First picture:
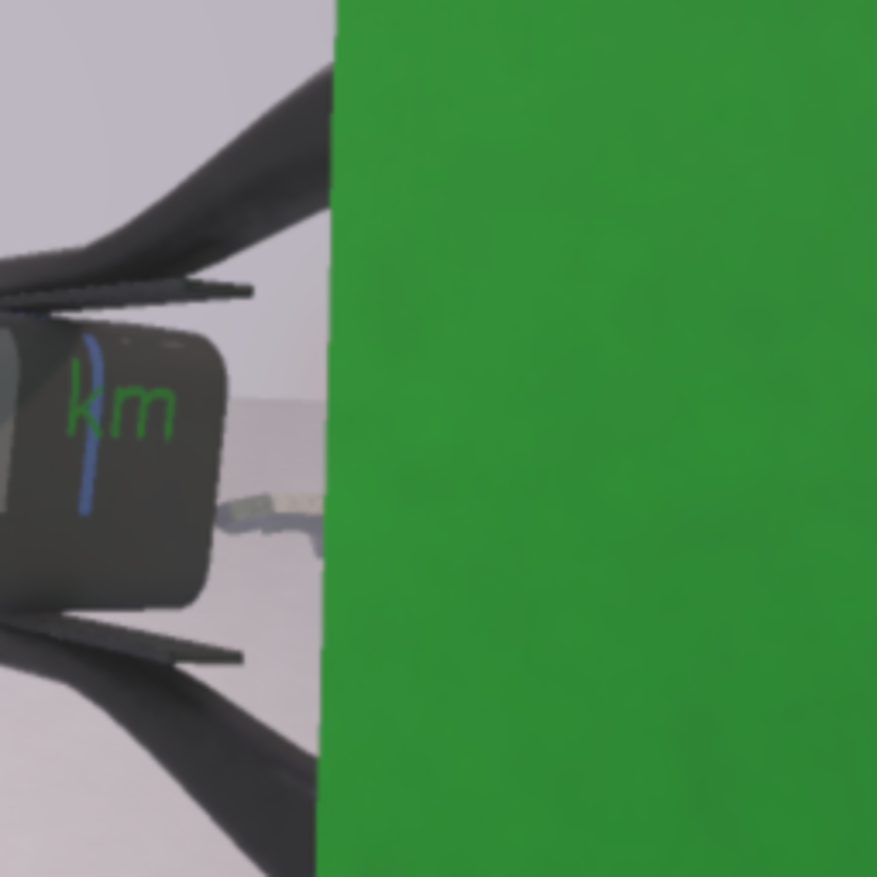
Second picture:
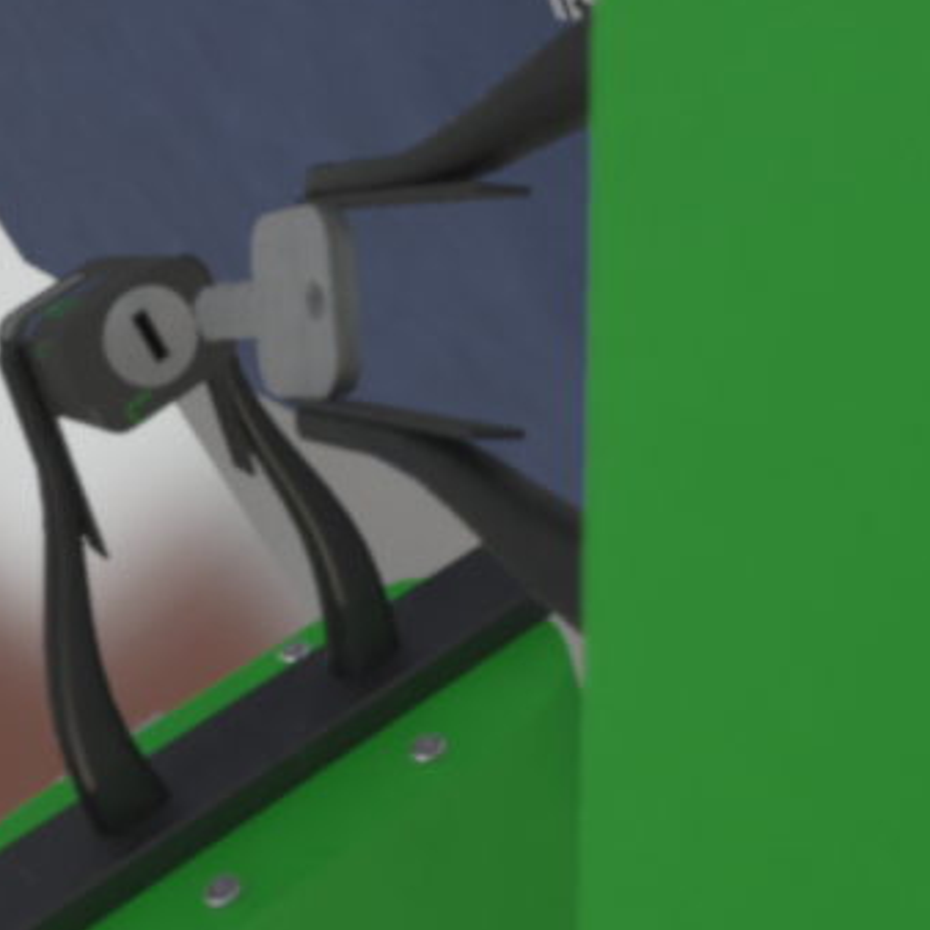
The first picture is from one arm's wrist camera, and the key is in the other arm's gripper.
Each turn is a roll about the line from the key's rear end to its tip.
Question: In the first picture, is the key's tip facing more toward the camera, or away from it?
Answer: toward
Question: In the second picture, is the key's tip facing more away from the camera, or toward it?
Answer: away
